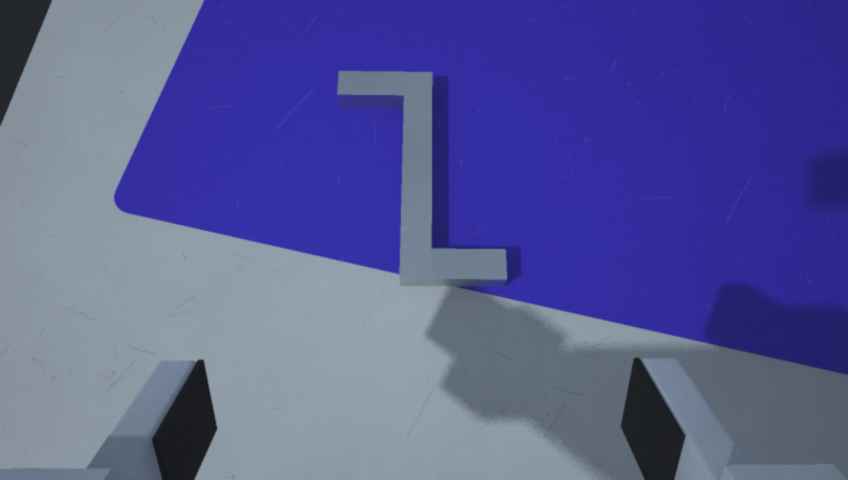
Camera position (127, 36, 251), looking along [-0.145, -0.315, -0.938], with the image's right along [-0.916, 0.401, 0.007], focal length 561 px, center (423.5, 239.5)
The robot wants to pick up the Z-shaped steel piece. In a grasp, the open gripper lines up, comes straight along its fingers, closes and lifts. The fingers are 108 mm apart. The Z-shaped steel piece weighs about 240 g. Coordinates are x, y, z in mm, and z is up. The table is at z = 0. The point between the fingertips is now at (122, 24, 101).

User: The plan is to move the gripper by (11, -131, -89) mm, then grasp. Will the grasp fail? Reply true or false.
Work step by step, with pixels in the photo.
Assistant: Open fingertips: (177, 160) and (402, 160)
Their height above the table: 12 mm
Way in: a finger hits the Z-shaped steel piece at (403, 188).
Answer: true

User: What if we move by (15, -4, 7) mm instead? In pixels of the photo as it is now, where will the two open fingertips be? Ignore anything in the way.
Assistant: (139, 400) and (575, 398)

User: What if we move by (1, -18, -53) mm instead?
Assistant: (245, 361) and (547, 360)

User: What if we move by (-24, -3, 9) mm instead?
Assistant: (290, 340) and (715, 338)

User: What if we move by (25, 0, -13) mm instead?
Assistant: (141, 436) and (532, 433)
